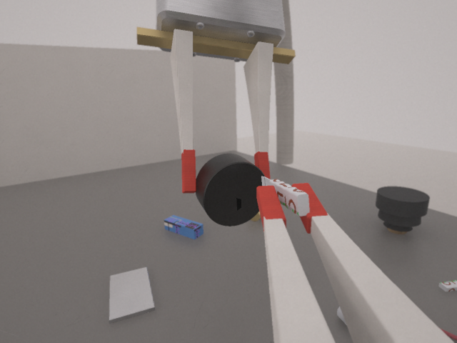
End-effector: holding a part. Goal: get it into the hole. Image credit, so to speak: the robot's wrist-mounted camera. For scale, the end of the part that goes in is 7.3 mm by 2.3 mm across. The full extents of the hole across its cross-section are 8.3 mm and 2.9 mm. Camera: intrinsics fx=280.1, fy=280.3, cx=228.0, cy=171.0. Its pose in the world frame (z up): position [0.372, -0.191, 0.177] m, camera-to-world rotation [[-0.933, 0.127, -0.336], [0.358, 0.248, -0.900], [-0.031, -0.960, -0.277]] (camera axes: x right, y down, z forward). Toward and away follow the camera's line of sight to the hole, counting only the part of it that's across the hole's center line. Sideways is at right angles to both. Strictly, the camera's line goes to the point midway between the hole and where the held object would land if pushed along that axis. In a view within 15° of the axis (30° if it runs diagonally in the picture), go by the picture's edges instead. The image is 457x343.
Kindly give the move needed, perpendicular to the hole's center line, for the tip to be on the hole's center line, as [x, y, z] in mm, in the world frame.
[6.8, -1.4, -18.8]
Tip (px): (263, 182)
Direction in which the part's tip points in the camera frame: [-0.17, -0.13, 0.98]

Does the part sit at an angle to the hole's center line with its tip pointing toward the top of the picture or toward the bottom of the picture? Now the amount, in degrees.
Down, 1 degree

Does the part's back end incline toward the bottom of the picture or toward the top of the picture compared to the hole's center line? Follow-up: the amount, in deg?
Up, 1 degree

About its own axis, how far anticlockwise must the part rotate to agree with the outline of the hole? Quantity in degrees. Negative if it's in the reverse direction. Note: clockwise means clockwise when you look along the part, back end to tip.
0
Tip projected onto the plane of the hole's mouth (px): (250, 172)
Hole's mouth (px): (239, 203)
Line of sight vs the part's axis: 20 degrees
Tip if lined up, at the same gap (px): (250, 216)

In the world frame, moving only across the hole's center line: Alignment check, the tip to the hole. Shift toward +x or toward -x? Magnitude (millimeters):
+x, 6.8 mm

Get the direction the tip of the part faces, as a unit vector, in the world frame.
[-0.18, -0.97, -0.14]
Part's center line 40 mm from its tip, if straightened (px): (311, 218)

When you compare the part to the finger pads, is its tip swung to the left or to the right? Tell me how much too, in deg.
Left, 10 degrees

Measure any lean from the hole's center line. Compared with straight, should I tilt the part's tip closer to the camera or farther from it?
Closer to the camera.

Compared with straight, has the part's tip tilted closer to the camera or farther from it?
Farther from the camera.
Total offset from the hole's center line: 20.0 mm
